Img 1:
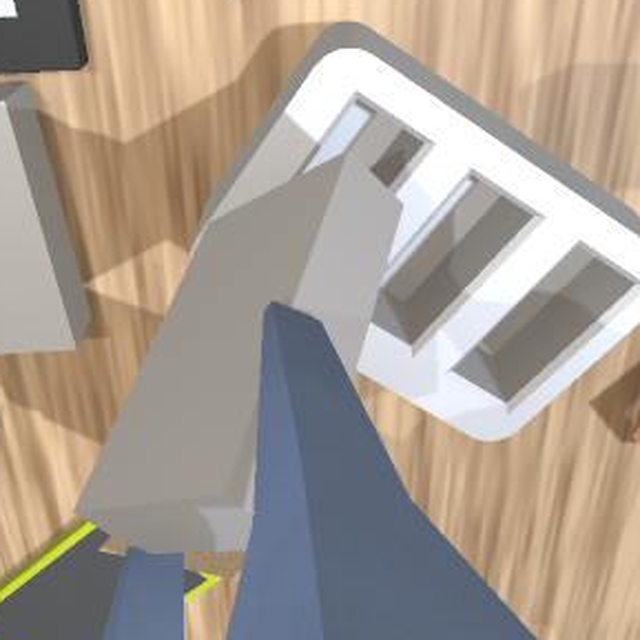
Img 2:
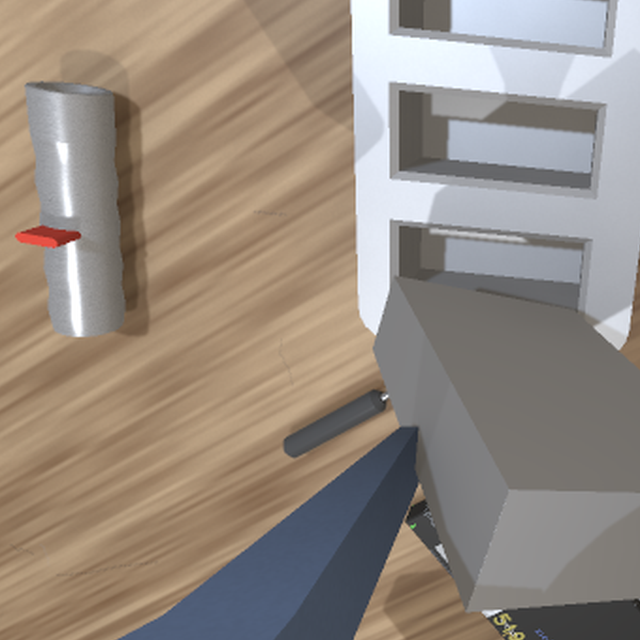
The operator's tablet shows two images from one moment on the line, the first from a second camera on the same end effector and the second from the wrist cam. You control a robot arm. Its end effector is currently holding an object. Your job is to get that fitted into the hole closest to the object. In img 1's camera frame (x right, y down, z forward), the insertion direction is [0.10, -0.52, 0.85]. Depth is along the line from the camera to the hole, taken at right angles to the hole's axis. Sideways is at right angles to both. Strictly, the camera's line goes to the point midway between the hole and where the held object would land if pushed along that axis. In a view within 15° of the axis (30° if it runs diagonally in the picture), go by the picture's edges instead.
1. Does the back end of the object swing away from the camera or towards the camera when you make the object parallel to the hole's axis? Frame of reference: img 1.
Towards
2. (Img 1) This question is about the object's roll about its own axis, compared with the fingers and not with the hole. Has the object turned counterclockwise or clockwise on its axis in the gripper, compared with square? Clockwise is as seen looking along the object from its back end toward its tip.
Clockwise
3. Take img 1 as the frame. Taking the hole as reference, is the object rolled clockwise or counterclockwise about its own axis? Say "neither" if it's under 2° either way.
Clockwise
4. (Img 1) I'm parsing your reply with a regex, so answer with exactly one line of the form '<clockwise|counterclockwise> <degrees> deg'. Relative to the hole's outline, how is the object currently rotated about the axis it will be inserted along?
clockwise 15 deg
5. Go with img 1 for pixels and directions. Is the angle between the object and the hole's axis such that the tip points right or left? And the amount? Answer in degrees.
Right, 13°
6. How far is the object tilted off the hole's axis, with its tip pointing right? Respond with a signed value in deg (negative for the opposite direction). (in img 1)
13
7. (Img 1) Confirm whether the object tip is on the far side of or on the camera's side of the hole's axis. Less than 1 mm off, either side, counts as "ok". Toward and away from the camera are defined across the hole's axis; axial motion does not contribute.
Camera's side
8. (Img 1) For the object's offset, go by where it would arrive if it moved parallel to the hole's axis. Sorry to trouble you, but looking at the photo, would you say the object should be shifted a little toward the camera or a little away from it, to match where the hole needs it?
away
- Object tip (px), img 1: (299,214)
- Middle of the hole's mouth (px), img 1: (331,201)
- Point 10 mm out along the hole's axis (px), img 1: (331,217)
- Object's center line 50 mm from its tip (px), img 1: (232,387)
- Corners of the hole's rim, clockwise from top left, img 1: (357,100), (425,145), (309,288), (246,251)
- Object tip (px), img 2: (479,328)
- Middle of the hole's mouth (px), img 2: (489,272)
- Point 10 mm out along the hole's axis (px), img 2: (483,284)
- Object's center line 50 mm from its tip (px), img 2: (556,434)
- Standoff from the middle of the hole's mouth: 18 mm
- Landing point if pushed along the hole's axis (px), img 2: (490,302)
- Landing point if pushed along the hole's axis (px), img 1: (301,184)
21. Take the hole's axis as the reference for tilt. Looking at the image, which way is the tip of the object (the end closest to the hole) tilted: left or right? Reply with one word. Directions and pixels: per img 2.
left
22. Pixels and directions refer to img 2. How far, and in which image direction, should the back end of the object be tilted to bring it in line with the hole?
25° to the left
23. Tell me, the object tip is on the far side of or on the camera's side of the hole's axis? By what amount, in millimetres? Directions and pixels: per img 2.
Far side, 8 mm
